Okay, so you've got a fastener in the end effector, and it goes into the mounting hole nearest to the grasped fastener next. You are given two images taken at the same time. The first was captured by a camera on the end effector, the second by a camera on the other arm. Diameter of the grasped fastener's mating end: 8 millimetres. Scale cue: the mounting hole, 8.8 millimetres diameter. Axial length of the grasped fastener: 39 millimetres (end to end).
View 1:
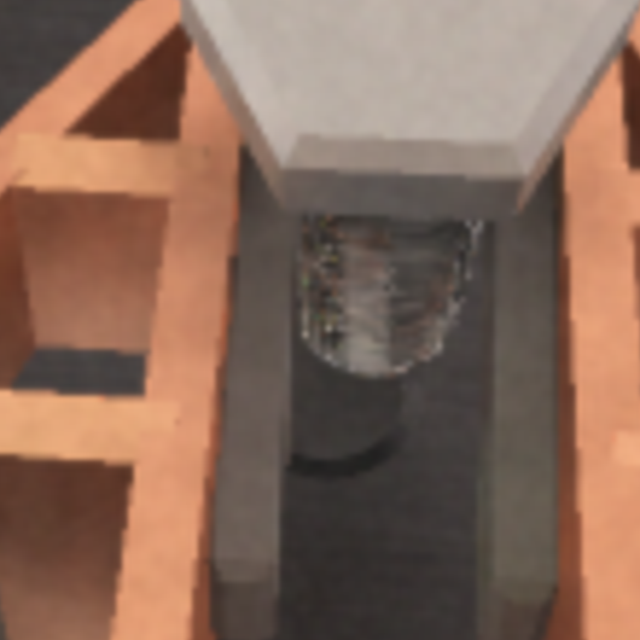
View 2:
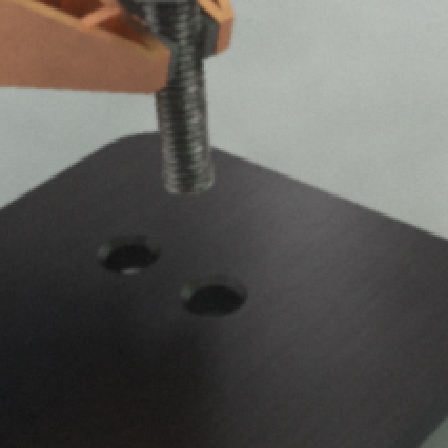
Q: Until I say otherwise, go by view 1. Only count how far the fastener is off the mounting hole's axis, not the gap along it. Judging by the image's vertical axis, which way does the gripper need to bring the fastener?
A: Up
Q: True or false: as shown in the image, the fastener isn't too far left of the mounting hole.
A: True
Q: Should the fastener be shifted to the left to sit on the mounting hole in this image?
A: Yes
